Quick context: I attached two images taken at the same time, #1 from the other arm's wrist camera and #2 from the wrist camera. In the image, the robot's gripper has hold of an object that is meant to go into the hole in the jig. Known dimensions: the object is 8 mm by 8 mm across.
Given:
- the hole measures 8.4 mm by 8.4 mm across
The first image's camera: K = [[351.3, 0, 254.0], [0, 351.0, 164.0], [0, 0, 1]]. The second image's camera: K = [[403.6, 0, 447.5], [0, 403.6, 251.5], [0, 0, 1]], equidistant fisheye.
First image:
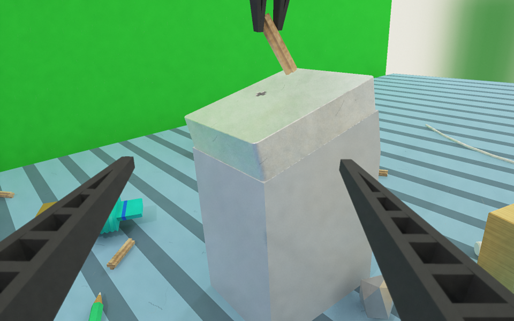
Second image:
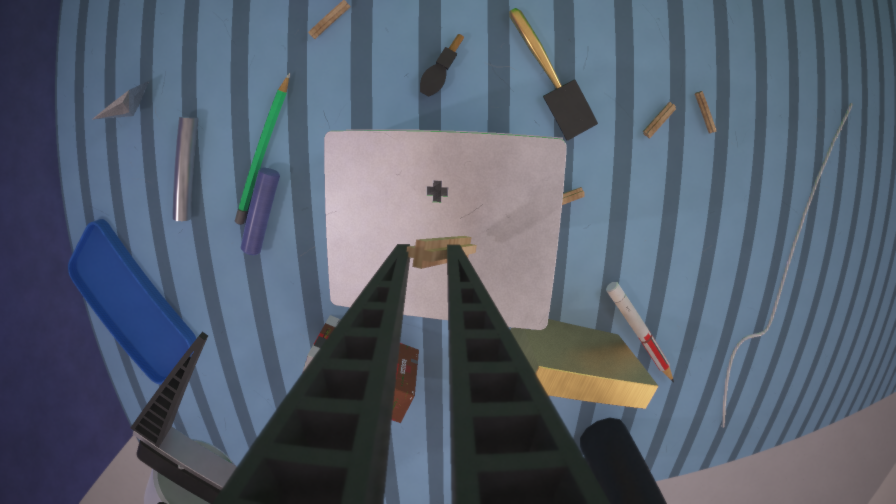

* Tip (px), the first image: x=291, y=71
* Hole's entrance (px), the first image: x=261, y=93
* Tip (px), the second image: x=466, y=247
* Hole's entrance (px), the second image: x=437, y=191
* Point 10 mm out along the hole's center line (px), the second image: x=431, y=195
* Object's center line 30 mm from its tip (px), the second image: x=430, y=252
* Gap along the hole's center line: 12.0 mm
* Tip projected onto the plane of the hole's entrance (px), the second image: x=470, y=238
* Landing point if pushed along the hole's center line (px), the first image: x=294, y=89
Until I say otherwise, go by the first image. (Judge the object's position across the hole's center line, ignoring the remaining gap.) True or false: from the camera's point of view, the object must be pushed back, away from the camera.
True
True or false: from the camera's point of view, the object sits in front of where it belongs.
True
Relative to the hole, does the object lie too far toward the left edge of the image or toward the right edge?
It lies too far toward the right edge.
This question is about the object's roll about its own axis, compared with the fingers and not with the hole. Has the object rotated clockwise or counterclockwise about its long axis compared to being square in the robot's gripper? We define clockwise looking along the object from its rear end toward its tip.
Clockwise
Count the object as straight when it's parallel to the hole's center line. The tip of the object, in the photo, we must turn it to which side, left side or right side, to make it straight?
left
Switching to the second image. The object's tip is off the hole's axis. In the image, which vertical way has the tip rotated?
Down
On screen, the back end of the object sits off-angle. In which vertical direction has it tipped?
Up
